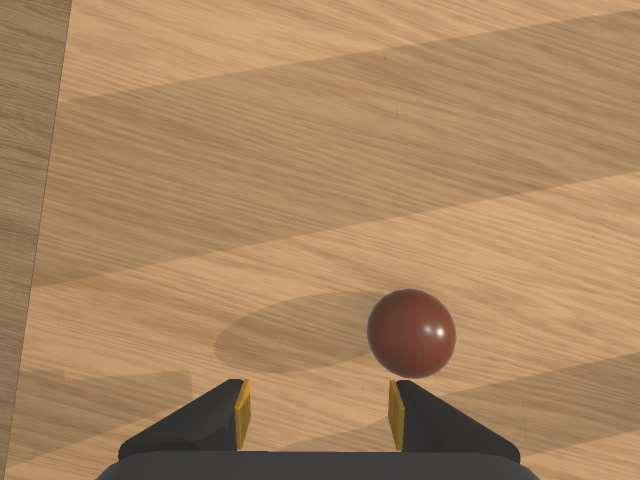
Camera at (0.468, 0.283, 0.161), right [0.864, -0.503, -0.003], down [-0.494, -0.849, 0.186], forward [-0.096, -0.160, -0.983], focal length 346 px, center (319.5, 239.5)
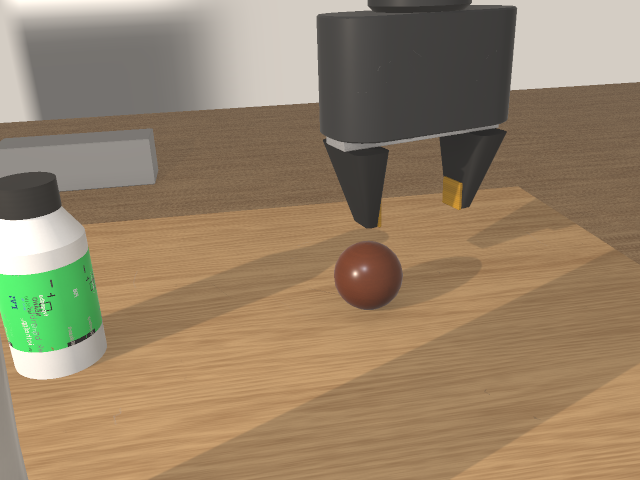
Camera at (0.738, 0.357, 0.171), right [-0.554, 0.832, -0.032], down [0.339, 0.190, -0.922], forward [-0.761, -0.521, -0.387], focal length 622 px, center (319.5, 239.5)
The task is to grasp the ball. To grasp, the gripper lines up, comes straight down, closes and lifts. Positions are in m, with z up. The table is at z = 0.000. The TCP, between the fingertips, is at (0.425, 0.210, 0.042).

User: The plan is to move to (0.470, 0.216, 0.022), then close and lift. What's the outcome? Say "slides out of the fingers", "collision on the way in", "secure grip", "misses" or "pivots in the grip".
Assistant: secure grip

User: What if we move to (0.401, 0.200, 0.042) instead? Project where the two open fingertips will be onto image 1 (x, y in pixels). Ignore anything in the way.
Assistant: (214, 444) and (348, 445)

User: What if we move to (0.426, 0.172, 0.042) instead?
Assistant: (304, 469) and (436, 469)

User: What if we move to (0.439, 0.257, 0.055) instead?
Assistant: (200, 290) and (365, 291)
